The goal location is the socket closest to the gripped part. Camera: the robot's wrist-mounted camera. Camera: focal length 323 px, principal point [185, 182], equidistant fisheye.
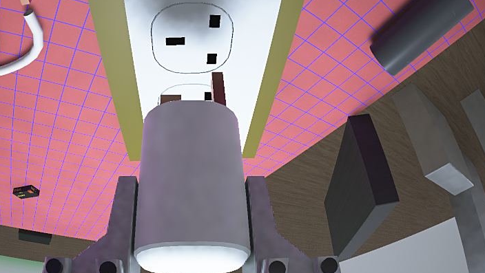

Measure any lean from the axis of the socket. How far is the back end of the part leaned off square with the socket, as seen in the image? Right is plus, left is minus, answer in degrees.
-1.7°
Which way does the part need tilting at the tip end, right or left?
Left
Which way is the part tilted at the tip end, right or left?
Right
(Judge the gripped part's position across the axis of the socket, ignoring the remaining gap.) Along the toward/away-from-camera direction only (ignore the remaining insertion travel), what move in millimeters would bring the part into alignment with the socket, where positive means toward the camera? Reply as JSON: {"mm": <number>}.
{"mm": 3.3}
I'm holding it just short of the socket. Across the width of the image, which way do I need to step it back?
To the right.
